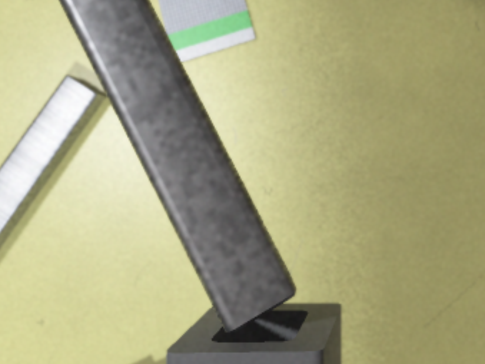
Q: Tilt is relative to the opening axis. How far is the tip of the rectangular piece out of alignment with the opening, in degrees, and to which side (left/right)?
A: 28 degrees, right
